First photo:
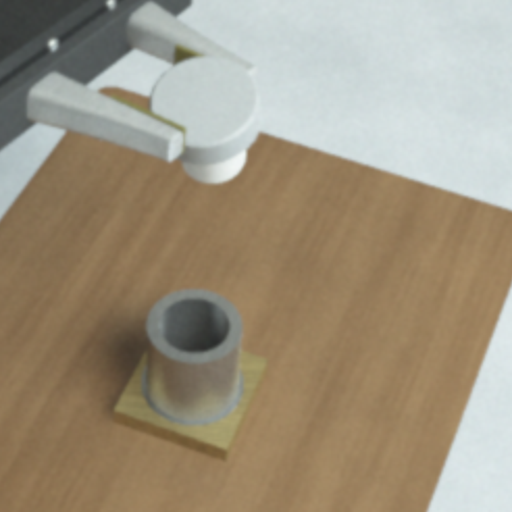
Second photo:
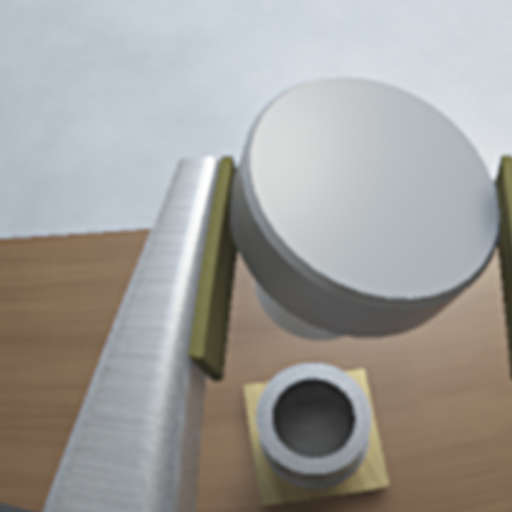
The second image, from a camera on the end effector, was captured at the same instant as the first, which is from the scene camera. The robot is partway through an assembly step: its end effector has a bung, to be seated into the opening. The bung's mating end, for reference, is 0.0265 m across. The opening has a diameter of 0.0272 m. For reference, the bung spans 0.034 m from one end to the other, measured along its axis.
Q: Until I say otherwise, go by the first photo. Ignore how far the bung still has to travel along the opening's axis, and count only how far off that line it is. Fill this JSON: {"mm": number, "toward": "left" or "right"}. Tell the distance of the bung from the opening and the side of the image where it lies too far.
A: {"mm": 4, "toward": "right"}
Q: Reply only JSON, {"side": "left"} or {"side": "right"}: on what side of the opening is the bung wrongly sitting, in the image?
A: {"side": "right"}
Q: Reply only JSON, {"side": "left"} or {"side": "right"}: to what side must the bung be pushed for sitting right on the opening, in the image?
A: {"side": "left"}
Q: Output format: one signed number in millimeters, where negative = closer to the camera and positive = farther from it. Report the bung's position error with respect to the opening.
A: -3
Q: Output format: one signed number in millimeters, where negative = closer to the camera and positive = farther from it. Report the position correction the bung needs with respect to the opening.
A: 3
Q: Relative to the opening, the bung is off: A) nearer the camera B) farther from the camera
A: A
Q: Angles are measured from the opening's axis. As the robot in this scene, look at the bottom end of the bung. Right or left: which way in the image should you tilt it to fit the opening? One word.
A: left
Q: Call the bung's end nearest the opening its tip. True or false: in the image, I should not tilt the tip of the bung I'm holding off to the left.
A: False
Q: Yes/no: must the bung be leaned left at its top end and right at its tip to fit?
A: no
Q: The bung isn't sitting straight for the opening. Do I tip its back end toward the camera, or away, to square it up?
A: Away
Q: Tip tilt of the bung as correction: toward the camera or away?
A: As correction, the tip should be tilted 13° toward the camera.
